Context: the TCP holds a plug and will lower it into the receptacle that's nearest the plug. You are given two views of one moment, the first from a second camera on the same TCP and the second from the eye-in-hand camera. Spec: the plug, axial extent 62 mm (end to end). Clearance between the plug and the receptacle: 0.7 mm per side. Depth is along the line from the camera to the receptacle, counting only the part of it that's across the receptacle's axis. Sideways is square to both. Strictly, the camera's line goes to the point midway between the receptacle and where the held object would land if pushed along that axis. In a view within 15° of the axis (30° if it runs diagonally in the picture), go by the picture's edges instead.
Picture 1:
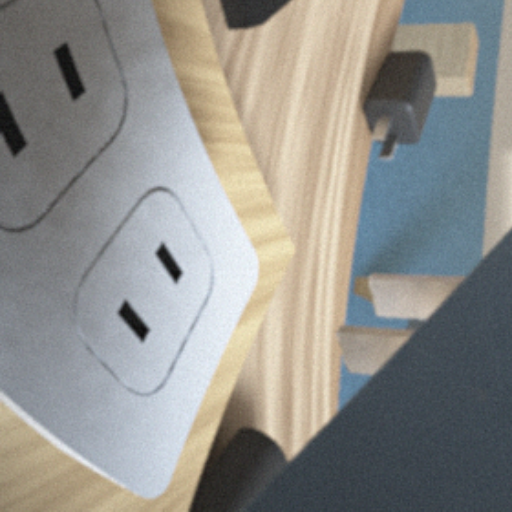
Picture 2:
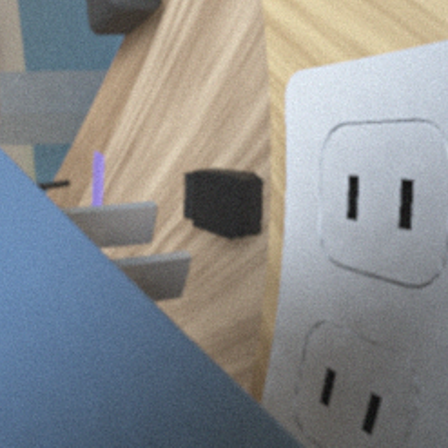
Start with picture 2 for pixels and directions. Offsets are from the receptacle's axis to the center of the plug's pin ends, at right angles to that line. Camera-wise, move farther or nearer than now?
Nearer
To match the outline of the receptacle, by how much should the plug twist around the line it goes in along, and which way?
Anticlockwise, 20°.
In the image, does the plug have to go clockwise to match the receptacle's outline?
No.
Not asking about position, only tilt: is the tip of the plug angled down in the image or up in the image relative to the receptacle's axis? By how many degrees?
0 deg
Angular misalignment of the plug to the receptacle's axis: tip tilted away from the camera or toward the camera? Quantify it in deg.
Toward, 2 deg
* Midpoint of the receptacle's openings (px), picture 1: (151, 291)
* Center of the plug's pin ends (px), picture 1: (358, 320)
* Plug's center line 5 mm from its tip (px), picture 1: (393, 322)
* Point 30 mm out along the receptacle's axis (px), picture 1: (302, 325)
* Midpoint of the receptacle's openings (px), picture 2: (378, 201)
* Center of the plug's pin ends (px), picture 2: (169, 246)
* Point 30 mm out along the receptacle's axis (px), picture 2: (230, 232)
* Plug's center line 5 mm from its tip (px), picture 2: (134, 250)
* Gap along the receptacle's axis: 38.5 mm
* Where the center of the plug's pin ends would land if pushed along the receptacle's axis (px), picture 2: (371, 206)
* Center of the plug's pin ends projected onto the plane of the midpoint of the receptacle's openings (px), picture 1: (152, 280)
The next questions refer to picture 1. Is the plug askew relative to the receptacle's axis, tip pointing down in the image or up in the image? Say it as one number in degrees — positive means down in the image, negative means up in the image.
2
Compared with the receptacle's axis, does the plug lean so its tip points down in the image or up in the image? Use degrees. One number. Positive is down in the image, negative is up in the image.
2
